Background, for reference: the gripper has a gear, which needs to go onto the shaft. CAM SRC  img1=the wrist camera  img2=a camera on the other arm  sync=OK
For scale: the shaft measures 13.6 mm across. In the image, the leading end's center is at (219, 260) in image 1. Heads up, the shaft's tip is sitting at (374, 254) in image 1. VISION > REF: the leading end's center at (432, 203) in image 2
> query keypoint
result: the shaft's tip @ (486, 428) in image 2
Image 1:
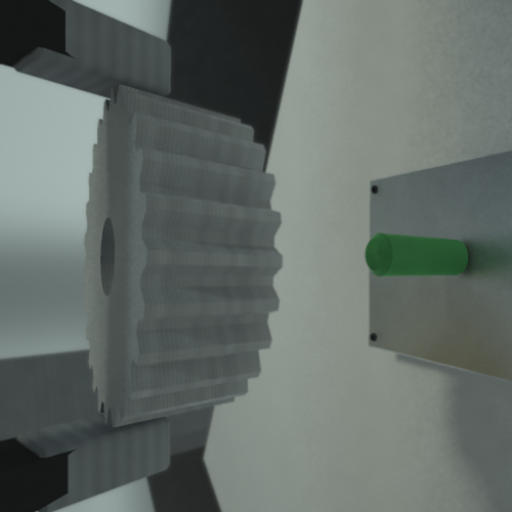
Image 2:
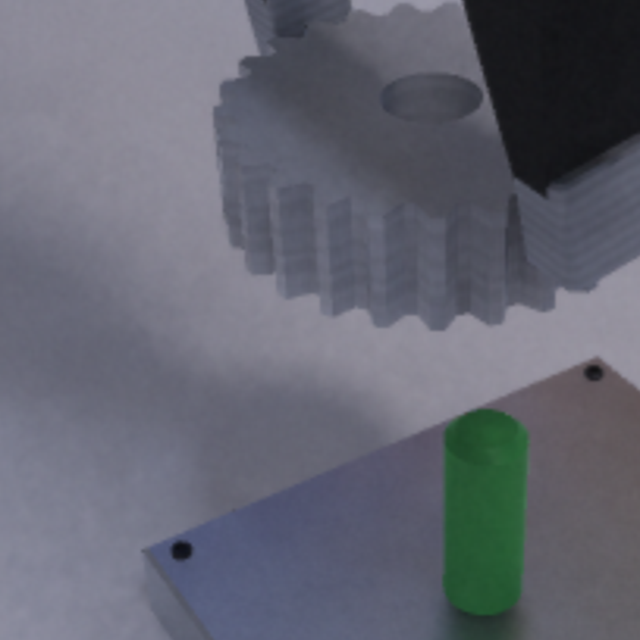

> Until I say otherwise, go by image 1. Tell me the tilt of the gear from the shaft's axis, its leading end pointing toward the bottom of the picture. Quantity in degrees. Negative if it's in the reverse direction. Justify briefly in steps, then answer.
Leading end at (219, 260)
10 mm back along its center line: (157, 258)
If it were straight, that would be at (157, 259)
The difference has a component of 1.2 px toward the top of the picture
At about 5.29 px/mm, that's 1.2 / 5.29 = 0.2 mm
Its rear end leans asin(0.2 / 10) = 1° that way, so its leading end points toward the bottom of the picture
Final answer: 1
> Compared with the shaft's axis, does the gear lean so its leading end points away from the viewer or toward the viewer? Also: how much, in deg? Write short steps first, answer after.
Leading end at (219, 260)
10 mm back along its center line: (157, 258)
If it were straight, that would be at (157, 259)
The difference has a component of 0.3 px toward the viewer
At about 1.22 px/mm, that's 0.3 / 1.22 = 0.2 mm
Its rear end leans asin(0.2 / 10) = 1° that way, so its leading end points away from the viewer
Final answer: 1 degree away
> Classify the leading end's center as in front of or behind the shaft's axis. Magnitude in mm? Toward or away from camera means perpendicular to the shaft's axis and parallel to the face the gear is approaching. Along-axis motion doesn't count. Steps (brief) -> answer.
Image 1: leading end at (219, 260), shaft at (374, 254)
Image 2: leading end at (432, 203), shaft at (486, 428)
Let g be the gap along the axis, d the offset away from image 1's camera, and s the offset downward in image 1
s ≈ 2.6 mm
In image 1 it looks 31.0 mm out along the axis: 0.83 g + 0.56 d - 0.01 s = 31.0
In image 2 it looks -8.3 mm across the axis (right is positive): 0.81 d - 0.58 s = -8.3
Solving: g = 43.0 mm, d = -8.4 mm
Final answer: 8.4 mm in front
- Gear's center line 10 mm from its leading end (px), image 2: (431, 141)
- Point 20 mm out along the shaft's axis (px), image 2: (489, 325)
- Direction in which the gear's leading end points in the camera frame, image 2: [0.04, 0.79, 0.61]
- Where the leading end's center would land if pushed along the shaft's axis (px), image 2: (433, 437)
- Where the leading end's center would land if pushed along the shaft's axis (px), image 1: (390, 263)
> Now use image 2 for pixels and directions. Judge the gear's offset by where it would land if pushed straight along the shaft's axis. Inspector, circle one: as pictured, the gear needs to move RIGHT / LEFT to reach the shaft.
Right
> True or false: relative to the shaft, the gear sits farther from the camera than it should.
False
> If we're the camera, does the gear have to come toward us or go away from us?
away from us
